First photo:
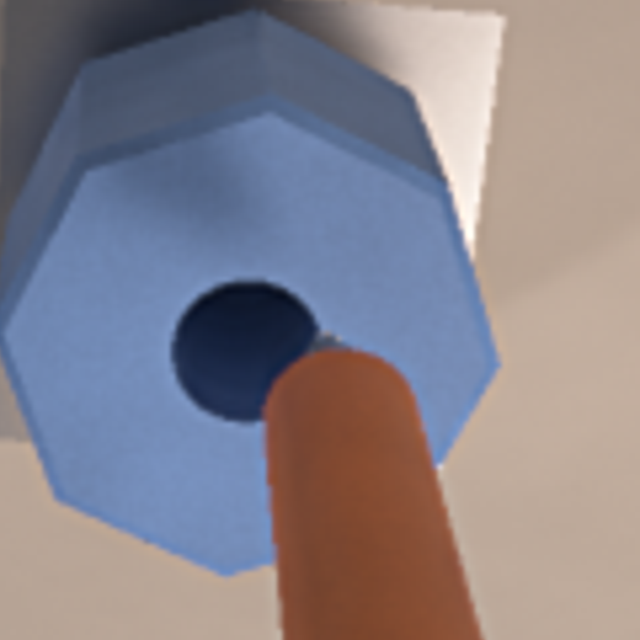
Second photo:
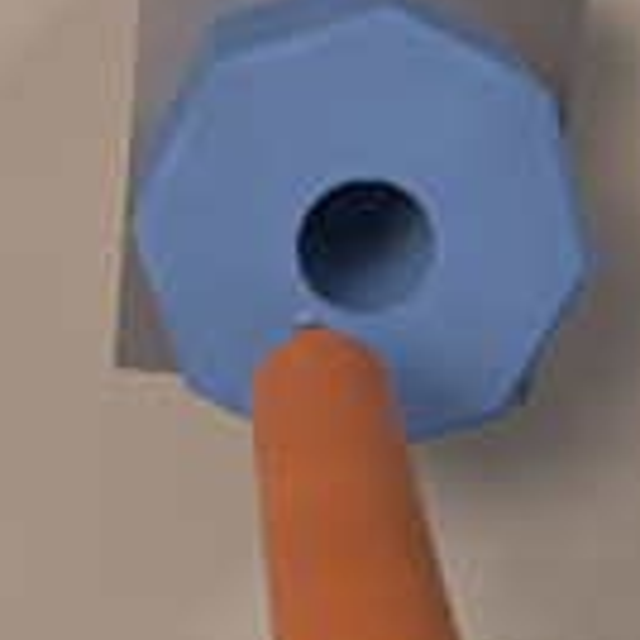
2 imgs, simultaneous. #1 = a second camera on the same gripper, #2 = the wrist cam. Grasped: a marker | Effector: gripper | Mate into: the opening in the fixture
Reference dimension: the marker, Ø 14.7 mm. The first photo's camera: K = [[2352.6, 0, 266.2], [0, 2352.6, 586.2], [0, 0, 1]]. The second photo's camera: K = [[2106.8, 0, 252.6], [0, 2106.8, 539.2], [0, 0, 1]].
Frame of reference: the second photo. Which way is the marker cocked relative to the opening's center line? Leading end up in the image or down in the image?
up
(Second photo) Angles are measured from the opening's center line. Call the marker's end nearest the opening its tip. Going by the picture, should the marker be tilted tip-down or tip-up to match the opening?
tip-down
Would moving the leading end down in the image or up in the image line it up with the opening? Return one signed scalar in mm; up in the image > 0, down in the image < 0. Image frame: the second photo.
5.9
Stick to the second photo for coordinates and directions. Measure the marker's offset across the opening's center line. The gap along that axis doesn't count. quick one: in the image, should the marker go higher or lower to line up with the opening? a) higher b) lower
a
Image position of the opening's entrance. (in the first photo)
[247, 352]
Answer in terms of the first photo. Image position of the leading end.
[325, 337]
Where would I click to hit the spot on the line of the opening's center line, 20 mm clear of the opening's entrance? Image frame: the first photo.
[254, 422]
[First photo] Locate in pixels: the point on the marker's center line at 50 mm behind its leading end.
[358, 517]
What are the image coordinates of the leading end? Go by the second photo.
[305, 319]
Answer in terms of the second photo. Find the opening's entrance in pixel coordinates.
[365, 247]
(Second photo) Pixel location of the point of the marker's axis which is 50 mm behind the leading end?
[335, 481]
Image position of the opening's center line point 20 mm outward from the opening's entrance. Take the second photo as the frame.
[378, 288]
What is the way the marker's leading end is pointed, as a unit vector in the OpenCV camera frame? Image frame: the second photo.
[-0.03, -0.40, 0.92]
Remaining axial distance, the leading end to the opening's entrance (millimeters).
11.4 mm
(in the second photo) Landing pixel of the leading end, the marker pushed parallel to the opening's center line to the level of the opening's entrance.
[301, 295]
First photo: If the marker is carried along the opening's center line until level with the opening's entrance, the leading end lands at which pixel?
[318, 300]
